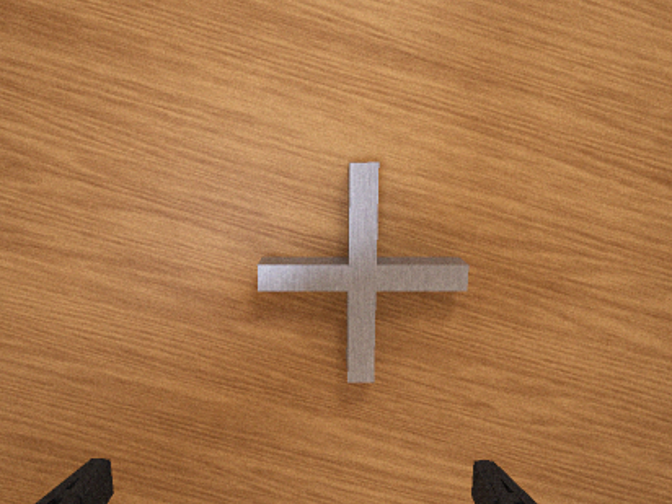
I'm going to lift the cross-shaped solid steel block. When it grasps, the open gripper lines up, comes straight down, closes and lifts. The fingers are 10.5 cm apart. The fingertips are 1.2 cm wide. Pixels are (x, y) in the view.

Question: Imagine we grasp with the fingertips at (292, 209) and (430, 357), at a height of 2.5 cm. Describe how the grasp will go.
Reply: The fingers miss it, and close on air.
